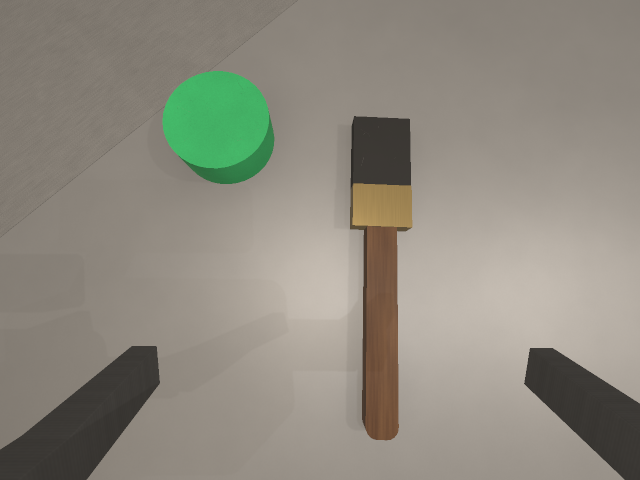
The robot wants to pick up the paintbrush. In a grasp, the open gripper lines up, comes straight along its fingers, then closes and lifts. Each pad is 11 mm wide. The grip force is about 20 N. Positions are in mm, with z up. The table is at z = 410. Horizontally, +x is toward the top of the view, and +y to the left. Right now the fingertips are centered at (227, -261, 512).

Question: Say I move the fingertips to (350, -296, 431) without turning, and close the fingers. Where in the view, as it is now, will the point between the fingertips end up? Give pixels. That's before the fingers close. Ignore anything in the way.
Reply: (385, 117)

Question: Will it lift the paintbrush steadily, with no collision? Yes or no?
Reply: No

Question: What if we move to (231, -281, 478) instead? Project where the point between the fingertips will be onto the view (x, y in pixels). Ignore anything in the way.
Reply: (387, 333)

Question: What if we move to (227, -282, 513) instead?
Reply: (425, 366)

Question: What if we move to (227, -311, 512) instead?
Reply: (523, 364)
